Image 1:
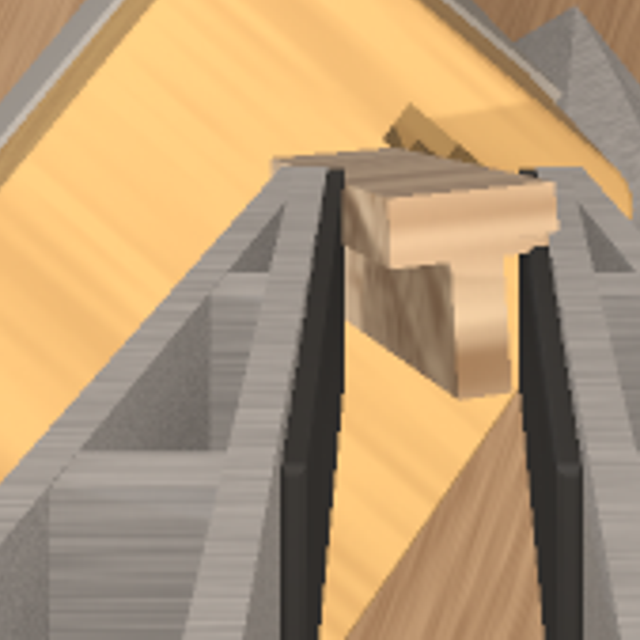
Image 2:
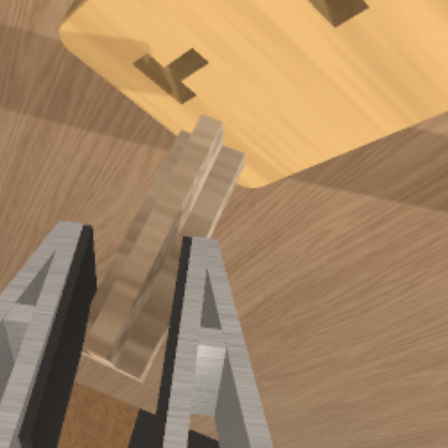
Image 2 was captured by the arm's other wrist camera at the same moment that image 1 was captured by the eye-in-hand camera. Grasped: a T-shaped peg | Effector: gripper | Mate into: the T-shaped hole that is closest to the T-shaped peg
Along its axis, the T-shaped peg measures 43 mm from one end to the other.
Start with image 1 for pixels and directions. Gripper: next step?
Tilt the T-shaped peg's rear end 13 deg to the left and 8 deg further from the camera, pivoting on its tip. Roll it 40 deg clockwise, as seen from its rear end. Move the T-shaped peg 9.0 mm to the right and 4.7 mm further from the camera. Then guide it straight in.
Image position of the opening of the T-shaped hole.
(417, 192)
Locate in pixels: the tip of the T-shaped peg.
(334, 224)
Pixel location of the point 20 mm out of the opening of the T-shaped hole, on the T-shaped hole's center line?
(446, 260)
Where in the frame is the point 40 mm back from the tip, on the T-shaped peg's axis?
(464, 283)
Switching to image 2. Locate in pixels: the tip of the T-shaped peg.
(212, 136)
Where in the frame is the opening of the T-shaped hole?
(178, 70)
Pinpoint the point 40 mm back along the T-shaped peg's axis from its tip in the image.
(111, 340)
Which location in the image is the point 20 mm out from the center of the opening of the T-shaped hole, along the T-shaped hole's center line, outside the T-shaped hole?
(147, 148)
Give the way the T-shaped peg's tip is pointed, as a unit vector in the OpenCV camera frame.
[0.42, -0.83, 0.37]
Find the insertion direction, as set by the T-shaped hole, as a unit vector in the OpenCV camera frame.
[0.27, -0.78, 0.57]
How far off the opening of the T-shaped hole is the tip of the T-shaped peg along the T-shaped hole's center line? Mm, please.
12.9 mm
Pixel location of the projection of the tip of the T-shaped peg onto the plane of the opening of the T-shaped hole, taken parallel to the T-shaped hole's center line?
(228, 86)
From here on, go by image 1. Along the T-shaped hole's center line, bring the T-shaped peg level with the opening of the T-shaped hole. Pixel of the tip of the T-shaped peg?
(325, 183)
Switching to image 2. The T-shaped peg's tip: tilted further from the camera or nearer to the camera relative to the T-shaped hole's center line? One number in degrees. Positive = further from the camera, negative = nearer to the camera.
-13
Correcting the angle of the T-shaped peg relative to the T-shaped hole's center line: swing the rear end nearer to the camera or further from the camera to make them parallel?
Nearer
